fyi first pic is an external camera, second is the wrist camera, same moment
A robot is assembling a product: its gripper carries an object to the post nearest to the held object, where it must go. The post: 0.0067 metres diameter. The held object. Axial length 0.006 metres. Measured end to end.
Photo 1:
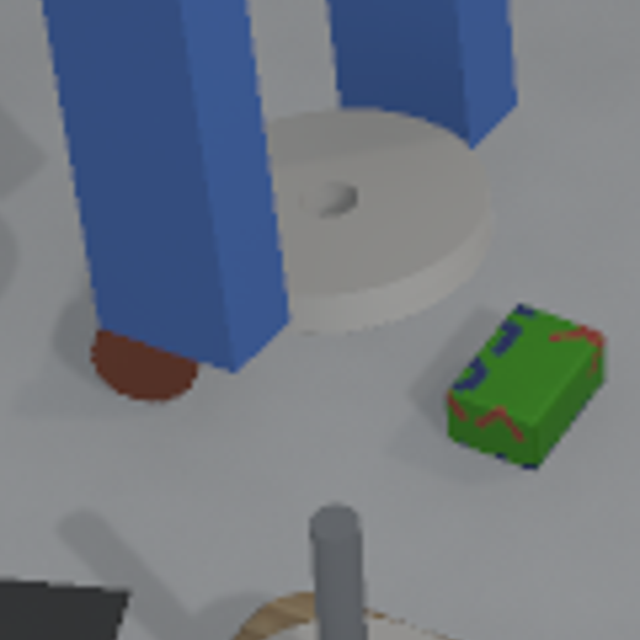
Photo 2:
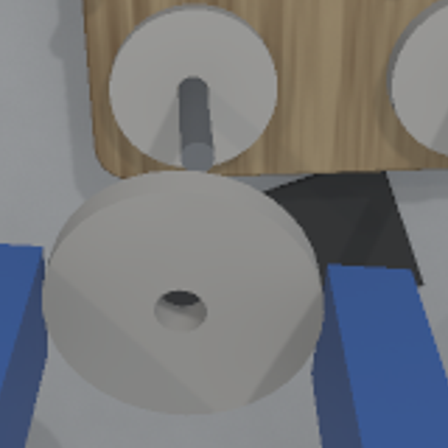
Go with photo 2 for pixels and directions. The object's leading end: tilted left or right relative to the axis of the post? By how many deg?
Right, 3 degrees
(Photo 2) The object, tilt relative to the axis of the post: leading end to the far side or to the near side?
Near side
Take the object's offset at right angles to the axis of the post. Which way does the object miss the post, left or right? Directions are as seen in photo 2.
left
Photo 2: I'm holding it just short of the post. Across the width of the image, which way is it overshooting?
To the left.
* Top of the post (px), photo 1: x=335, y=522
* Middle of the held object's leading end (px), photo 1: x=333, y=238
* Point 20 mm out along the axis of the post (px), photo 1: x=328, y=411
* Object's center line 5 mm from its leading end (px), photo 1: x=328, y=205
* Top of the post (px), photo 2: x=197, y=158
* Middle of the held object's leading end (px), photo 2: x=181, y=285
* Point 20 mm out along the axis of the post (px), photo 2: x=201, y=204
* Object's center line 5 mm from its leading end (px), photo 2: x=180, y=307
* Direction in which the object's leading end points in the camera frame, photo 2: [0.10, -0.47, 0.88]
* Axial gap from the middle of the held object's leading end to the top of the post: 46.2 mm
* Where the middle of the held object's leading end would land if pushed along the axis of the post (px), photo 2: x=178, y=158
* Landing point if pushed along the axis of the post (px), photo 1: x=348, y=504
